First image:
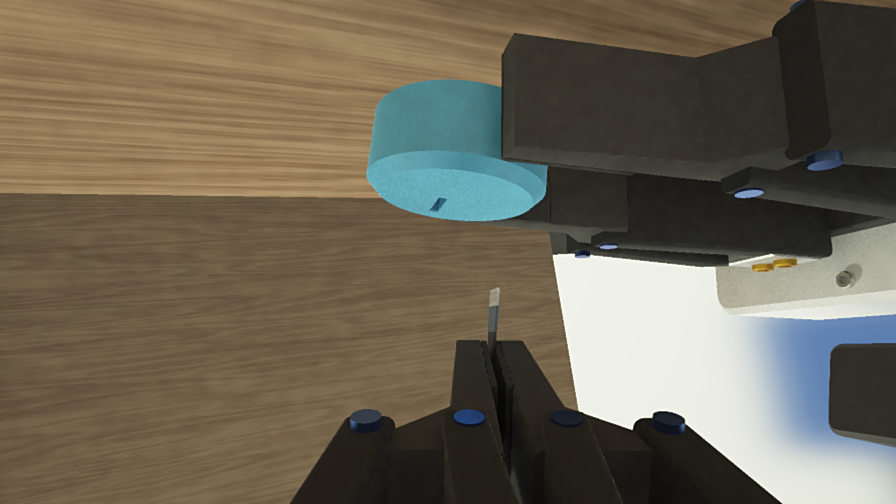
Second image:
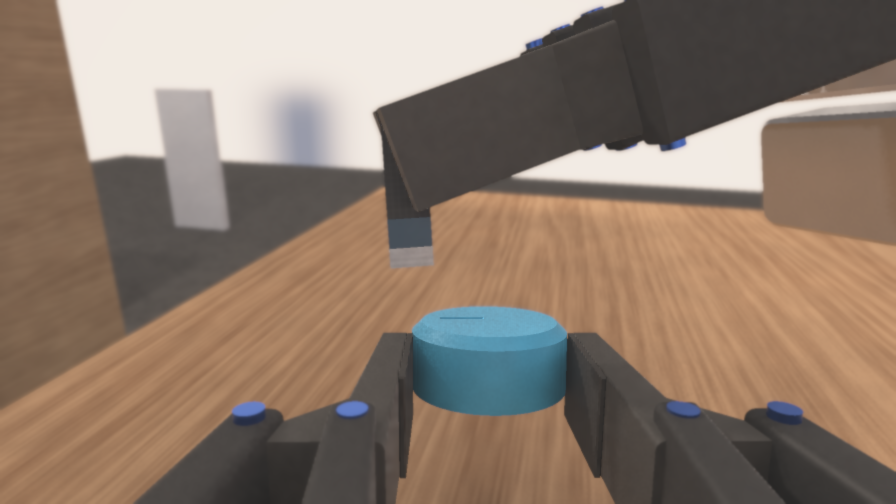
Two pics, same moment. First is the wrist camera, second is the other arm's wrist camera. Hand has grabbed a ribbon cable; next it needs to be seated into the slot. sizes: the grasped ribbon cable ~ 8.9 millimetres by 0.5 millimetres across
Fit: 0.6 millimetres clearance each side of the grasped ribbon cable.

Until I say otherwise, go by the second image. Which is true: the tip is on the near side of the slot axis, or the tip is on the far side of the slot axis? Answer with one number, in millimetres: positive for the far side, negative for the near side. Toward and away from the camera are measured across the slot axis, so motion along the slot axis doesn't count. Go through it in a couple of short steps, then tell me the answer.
The second image: tip at x=412, y=266, slot at x=461, y=317
The first image: tip at x=494, y=289, slot at x=438, y=205
Let g be the gap along the axis, d the offset away from the second image's camera, and s the offset to the right in the second image
s ≈ -11.0 mm
In the second image it looks 10.4 mm out along the axis: 0.98 g + 0.22 d + 0.01 s = 10.4
In the first image it looks 15.3 mm across the axis (right is positive): -0.98 d + 0.18 s = 15.3
Solving: g = 14.7 mm, d = -17.6 mm
Answer: -17.6

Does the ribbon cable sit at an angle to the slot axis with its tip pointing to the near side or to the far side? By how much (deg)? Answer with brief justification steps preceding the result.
If it were straight, the ribbon cable would be seen about 83° from end-on
It's seen about 80° from end-on
Its back end leans 83 - 80 = 3° to the near side, so its tip points to the far side
Answer: 3° to the far side

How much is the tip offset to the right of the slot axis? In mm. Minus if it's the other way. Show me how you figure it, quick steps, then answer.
Tip at x=412, y=266, slot at x=461, y=317
Gap along the axis ≈ 14.7 mm
Pushed straight in, it lands at x=412, y=336
Its miss has a component of 48.9 px left
Scale that way ≈ 4.44 px/mm
Offset = 48.9 / 4.44 = 11.0 mm
Answer: -11.0

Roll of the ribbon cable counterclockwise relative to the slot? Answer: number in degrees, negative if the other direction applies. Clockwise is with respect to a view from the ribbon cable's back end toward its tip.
+7

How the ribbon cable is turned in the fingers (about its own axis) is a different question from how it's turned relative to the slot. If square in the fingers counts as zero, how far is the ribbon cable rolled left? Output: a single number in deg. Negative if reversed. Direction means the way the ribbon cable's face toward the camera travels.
+5
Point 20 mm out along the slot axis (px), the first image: x=428, y=297
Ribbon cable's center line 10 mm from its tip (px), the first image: x=492, y=331
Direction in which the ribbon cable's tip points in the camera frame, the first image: [0.07, -0.99, 0.15]
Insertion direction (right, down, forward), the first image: [0.10, -0.97, 0.22]
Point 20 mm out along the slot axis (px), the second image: x=462, y=235
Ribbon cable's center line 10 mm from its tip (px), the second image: x=409, y=218
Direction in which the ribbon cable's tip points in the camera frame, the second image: [0.05, 0.99, 0.14]
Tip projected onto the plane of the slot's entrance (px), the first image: x=499, y=229

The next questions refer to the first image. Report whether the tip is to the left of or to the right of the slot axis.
Right
